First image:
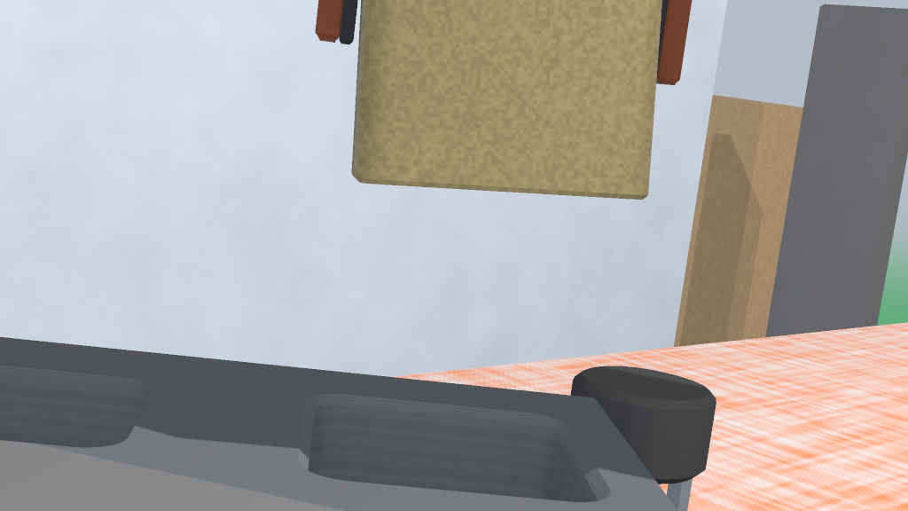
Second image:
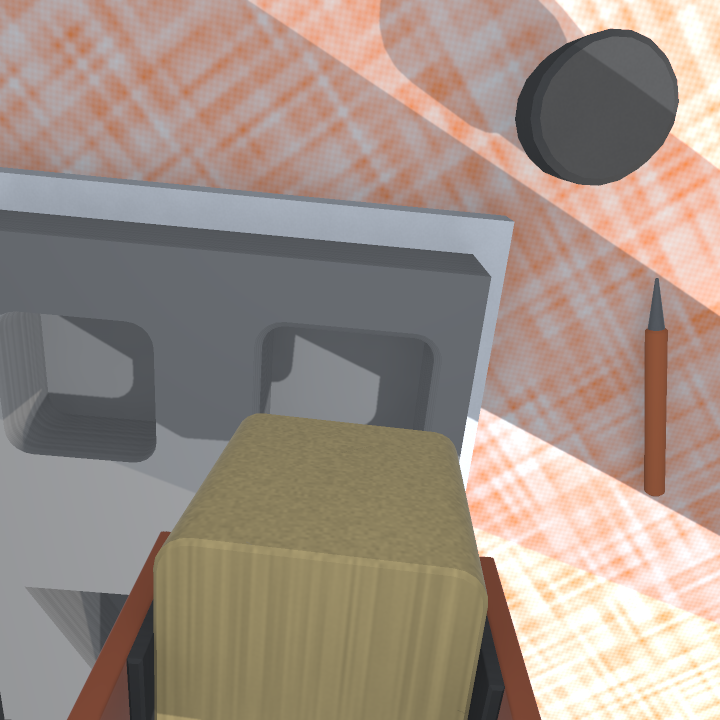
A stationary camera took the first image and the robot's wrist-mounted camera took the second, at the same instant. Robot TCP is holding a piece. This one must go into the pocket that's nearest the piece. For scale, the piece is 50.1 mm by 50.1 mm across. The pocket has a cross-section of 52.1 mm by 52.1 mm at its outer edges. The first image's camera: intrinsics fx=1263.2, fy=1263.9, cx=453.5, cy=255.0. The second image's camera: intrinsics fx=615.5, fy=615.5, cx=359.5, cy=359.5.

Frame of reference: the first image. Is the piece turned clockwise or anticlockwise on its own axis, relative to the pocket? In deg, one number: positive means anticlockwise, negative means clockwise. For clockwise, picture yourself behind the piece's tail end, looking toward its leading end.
0

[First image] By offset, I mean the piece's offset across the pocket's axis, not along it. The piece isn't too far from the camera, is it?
No, it isn't.

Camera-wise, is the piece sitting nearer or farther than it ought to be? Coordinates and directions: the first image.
nearer

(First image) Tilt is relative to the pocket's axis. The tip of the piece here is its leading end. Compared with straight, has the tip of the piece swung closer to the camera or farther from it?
closer

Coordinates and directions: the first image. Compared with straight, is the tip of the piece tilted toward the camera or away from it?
The tip is tilted 4° toward the camera.

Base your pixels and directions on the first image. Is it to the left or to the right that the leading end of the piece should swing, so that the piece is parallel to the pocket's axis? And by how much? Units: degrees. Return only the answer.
4 degrees left

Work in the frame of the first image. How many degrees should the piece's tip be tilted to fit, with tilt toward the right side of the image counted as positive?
-4°

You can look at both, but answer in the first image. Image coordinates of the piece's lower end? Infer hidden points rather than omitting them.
(488,188)

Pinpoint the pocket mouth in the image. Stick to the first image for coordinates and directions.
(447,442)

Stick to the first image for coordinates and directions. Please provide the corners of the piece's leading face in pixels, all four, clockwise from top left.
(354,177), (590,191), (649,200), (360,183)

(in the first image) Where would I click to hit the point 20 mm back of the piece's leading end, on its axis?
(495,79)

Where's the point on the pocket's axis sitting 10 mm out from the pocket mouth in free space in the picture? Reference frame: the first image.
(453,392)

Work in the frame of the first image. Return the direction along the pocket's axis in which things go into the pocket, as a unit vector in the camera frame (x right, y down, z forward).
[-0.13, 0.98, 0.14]

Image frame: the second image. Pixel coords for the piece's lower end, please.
(339,519)

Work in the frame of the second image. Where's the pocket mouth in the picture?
(342,413)

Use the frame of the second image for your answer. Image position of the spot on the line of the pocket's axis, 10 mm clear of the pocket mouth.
(341,428)

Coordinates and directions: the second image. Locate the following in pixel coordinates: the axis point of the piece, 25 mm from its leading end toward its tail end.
(327,586)

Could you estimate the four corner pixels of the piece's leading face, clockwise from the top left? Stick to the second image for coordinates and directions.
(241,412), (456,436), (429,617), (234,593)

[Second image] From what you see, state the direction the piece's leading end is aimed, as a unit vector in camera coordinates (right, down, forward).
[0.06, -0.28, 0.96]

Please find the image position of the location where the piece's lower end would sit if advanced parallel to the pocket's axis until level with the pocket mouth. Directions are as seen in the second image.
(345,422)

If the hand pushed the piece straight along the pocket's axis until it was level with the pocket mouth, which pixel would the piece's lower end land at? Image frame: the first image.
(454,447)

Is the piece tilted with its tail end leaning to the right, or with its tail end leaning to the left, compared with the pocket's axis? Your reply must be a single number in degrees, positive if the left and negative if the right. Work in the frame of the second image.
3

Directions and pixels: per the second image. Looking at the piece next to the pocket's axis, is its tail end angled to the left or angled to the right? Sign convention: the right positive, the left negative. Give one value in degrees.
-3

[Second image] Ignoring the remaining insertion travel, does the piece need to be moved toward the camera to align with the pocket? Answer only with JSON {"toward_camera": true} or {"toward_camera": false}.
{"toward_camera": true}
